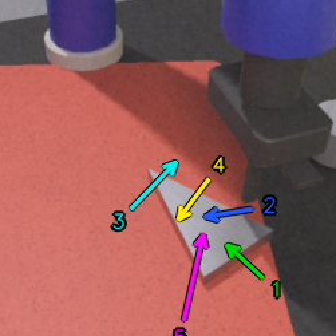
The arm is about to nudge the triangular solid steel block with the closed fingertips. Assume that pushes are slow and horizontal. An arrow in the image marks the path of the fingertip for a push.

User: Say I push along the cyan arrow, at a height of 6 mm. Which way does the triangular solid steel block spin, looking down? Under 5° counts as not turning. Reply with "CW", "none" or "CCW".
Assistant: CW
